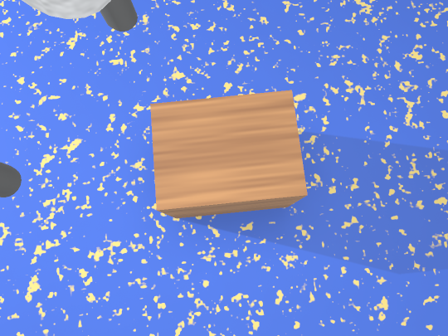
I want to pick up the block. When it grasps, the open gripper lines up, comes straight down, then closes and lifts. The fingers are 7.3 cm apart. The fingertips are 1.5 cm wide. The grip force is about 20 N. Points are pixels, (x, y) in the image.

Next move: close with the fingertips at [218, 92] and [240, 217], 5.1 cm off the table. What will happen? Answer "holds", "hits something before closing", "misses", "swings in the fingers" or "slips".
holds
